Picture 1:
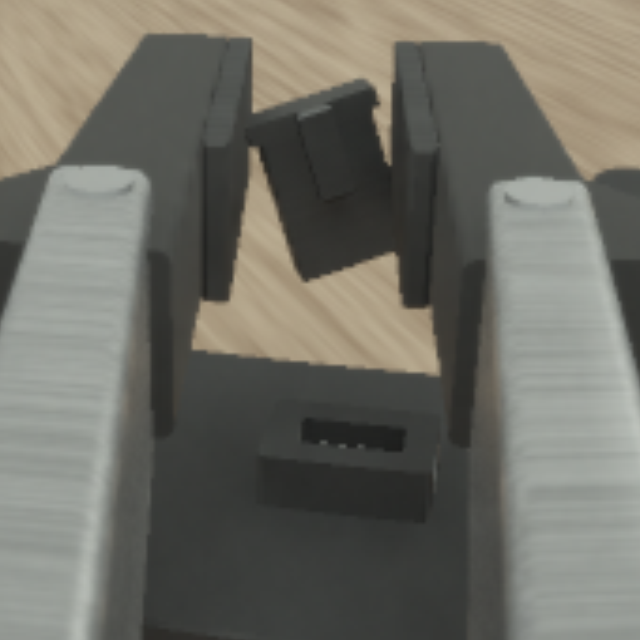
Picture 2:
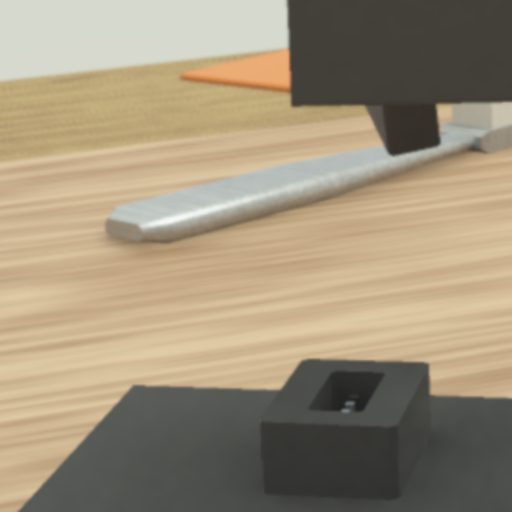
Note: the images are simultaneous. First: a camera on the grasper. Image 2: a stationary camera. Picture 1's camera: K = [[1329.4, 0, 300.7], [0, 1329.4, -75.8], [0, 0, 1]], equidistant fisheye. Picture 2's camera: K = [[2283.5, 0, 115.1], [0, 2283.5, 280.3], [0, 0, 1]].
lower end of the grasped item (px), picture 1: [352, 258]
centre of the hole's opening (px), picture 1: [352, 434]
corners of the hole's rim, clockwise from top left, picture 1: [303, 417], [407, 428], [402, 452], [295, 441]
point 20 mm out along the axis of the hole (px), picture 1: [359, 270]
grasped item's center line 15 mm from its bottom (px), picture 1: [309, 114]
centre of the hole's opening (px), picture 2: [347, 390]
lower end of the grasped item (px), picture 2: [401, 123]
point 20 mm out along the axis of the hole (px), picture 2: [339, 168]
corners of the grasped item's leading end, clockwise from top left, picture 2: [361, 100], [412, 90], [442, 147], [389, 159]
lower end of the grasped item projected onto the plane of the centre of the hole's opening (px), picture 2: [408, 393]
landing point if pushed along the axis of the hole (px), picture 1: [343, 462]
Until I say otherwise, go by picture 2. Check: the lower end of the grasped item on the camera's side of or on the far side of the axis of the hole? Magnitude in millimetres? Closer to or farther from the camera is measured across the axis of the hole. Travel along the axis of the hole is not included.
camera's side, 1.1 mm
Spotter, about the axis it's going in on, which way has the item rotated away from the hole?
Counterclockwise
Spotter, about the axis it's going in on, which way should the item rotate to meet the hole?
Clockwise
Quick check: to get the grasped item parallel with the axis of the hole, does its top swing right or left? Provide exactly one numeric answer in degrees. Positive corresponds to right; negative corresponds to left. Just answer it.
5
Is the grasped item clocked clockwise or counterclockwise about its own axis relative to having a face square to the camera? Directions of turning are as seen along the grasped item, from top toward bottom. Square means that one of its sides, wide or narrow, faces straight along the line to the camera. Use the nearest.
counterclockwise
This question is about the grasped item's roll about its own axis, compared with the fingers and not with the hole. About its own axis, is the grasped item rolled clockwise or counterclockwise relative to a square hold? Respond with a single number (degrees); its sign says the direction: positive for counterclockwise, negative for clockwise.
12
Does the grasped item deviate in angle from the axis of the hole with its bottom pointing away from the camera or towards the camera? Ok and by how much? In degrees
away, 17°
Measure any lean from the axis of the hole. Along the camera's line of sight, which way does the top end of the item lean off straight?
Toward the camera
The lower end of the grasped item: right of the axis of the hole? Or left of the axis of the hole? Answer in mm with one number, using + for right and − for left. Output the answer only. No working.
5.3
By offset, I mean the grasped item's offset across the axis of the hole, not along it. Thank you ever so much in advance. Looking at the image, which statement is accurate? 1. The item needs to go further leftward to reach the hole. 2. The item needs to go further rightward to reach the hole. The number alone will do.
1
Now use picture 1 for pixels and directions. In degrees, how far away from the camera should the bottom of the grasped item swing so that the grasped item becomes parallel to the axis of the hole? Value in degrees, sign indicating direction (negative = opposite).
4
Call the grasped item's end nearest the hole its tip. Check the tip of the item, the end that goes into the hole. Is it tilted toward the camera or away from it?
Toward the camera
